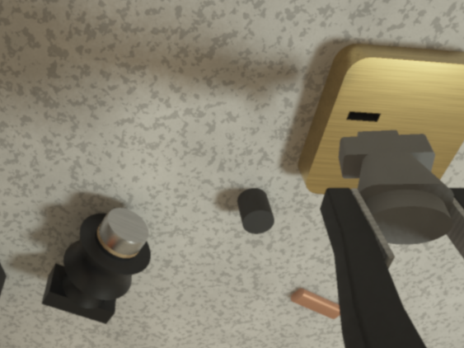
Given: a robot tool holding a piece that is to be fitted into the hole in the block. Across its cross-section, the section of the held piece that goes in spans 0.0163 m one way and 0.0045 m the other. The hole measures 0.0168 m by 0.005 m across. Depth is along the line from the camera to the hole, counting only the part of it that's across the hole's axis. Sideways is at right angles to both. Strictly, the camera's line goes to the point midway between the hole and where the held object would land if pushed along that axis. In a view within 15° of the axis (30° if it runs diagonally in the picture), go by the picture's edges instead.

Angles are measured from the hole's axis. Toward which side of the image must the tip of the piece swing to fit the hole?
Left
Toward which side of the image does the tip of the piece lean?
Right
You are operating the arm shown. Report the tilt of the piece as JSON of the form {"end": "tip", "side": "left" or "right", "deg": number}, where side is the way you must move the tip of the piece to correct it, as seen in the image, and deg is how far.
{"end": "tip", "side": "left", "deg": 9}
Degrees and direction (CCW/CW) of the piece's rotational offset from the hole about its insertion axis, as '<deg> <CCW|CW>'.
15 CCW
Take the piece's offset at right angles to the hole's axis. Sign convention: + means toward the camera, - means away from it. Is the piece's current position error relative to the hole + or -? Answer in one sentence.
The error is +.
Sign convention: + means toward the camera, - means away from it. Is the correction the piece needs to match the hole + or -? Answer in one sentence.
The correction is -.
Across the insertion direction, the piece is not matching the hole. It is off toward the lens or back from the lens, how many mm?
Toward the lens, 8.7 mm.
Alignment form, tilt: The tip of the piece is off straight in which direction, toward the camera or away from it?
The tip is off straight by 9° away from the camera.
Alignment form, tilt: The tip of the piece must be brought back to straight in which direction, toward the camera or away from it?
The tip must be brought back 9° toward the camera.
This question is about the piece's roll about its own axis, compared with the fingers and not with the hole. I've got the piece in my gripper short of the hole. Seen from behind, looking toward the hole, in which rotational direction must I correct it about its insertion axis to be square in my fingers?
Clockwise
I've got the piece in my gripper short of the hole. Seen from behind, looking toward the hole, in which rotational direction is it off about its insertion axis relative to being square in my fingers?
Counter-clockwise
